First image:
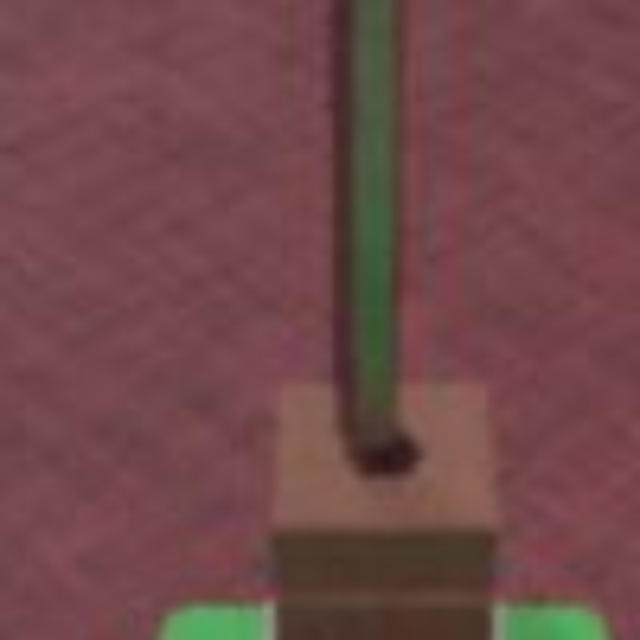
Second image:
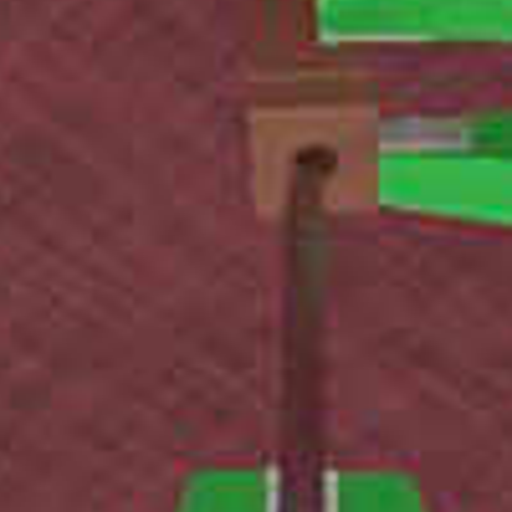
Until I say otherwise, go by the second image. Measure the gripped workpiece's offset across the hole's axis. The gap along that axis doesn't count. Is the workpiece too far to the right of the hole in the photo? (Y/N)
N
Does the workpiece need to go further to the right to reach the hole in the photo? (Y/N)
Y
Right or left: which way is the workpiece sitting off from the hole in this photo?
left
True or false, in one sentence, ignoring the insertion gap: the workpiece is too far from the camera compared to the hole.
True, it is too far from the camera.
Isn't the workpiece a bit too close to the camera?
No
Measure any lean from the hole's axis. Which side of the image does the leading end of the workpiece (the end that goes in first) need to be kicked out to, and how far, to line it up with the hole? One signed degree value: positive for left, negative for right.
3°
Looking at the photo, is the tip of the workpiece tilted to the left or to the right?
To the right.
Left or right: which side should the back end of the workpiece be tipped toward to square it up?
Right
